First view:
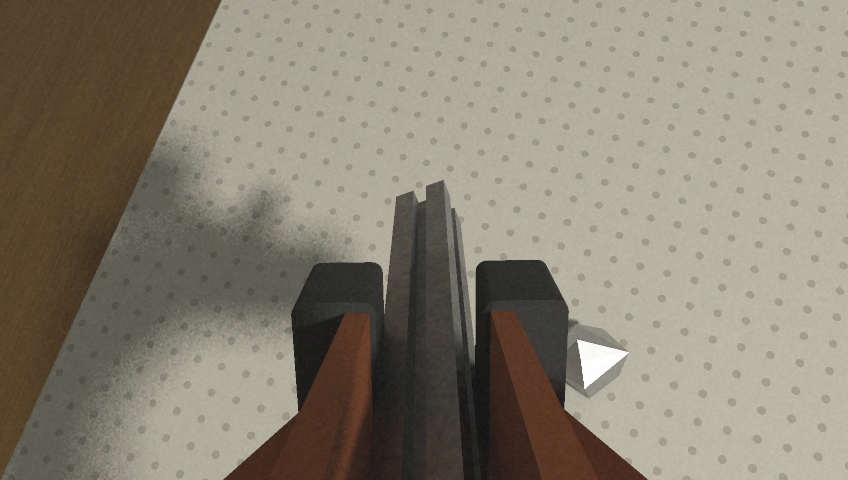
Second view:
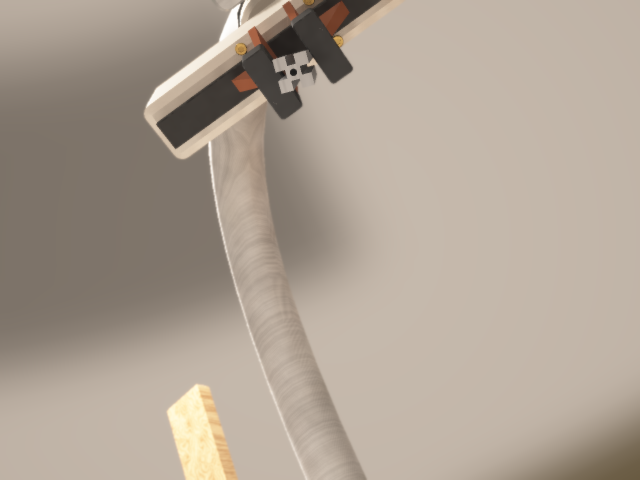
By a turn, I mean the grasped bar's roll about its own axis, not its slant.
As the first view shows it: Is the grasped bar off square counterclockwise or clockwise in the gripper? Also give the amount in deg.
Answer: Counterclockwise, 20°

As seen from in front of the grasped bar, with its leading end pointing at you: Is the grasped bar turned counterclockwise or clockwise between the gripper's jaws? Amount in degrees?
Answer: Clockwise, 20°
